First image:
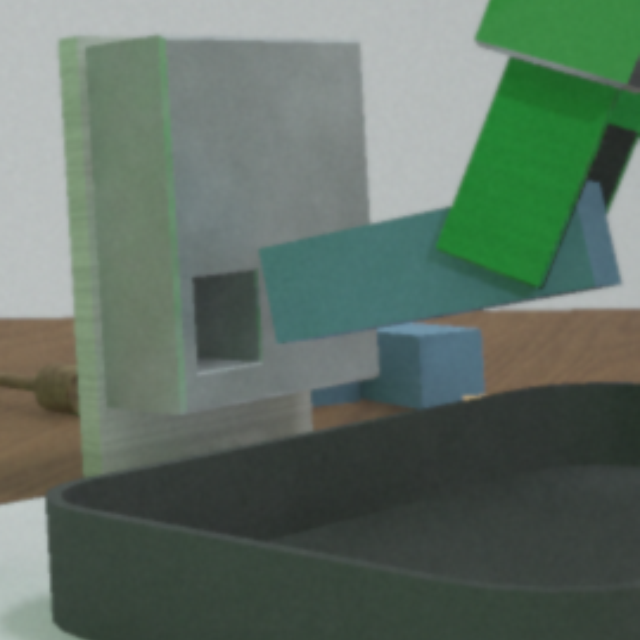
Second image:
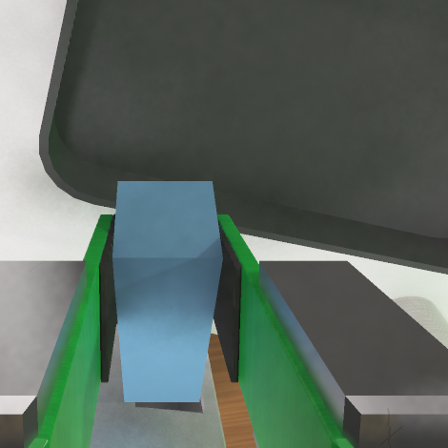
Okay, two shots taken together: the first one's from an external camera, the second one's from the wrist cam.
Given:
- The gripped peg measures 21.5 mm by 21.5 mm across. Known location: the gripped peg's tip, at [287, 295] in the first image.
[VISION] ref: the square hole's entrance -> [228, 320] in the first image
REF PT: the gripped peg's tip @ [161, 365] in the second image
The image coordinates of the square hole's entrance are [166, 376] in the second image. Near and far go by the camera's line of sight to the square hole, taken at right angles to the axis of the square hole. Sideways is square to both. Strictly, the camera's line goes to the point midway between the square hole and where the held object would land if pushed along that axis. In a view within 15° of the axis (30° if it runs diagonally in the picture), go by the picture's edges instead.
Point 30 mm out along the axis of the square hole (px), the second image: [193, 314]
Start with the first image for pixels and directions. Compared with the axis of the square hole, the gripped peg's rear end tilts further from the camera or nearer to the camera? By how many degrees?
14° further
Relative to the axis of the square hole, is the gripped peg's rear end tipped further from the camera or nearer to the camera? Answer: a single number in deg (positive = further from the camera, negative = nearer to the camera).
14
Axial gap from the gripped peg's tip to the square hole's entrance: 12.7 mm
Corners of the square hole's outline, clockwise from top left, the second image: [133, 344], [193, 351], [203, 411], [135, 405]
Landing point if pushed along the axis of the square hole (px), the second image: [150, 390]
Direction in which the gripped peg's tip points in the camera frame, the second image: [0.00, 0.75, 0.66]
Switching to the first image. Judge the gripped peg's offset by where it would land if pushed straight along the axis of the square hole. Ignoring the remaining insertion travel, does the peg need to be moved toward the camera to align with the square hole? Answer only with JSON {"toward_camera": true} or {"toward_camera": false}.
{"toward_camera": true}
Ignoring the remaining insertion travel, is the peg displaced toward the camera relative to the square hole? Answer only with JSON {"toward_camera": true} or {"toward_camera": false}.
{"toward_camera": false}
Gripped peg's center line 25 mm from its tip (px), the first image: [394, 273]
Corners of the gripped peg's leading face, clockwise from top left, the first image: [258, 248], [297, 249], [316, 339], [276, 343]
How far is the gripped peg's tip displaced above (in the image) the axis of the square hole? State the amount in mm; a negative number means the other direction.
6.0
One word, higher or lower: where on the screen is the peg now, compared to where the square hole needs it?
higher
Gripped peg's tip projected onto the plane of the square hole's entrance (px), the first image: [243, 294]
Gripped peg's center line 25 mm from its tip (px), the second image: [162, 321]
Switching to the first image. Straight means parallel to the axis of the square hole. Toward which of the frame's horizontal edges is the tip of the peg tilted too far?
Toward the bottom edge
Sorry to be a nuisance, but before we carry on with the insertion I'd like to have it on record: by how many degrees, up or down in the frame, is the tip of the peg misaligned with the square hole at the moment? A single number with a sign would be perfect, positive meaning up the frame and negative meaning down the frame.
-12°
